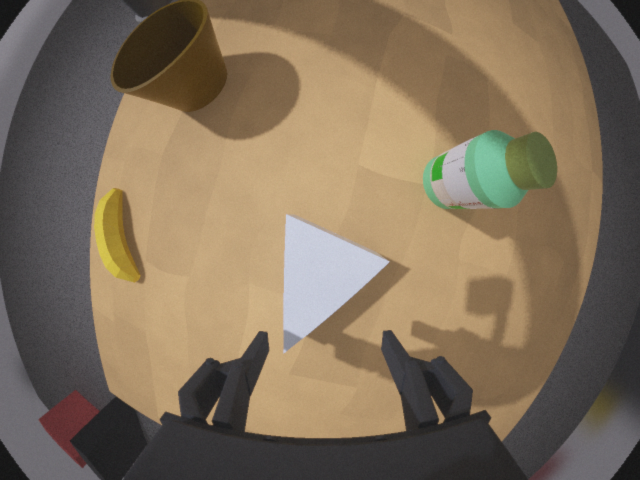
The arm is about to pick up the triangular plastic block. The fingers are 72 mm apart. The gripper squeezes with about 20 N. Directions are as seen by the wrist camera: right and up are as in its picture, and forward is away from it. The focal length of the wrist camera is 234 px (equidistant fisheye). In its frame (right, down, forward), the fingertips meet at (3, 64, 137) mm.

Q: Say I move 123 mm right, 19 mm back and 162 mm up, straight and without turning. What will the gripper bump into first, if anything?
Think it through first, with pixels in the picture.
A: Path of the gripper's tip: (325, 342) to (493, 105)
Height above the table: 54 mm to 54 mm
After 98 mm, a finger hits the bottle at (502, 206).
Answer: The bottle
